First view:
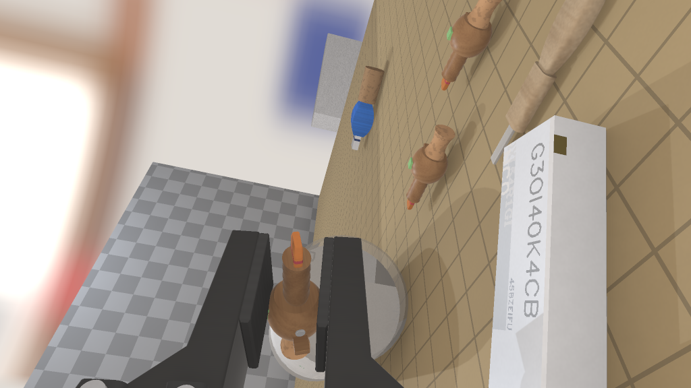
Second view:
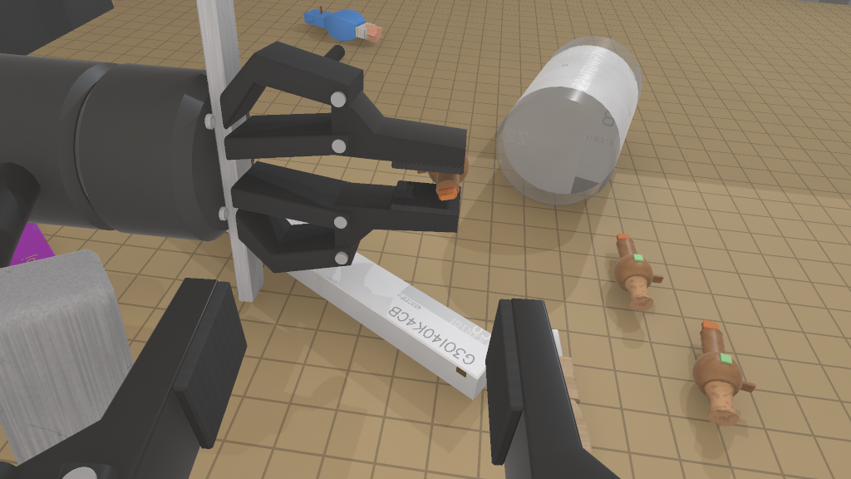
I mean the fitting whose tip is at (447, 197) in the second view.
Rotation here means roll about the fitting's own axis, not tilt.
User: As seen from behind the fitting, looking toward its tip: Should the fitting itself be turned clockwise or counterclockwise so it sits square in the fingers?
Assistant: Counterclockwise

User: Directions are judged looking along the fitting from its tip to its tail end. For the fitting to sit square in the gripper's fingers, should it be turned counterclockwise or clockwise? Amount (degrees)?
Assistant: Clockwise, 14.4°

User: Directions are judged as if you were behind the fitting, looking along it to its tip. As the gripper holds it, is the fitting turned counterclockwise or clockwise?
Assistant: Clockwise

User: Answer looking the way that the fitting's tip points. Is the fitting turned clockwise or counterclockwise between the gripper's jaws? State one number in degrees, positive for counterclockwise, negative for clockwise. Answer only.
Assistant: -14.4
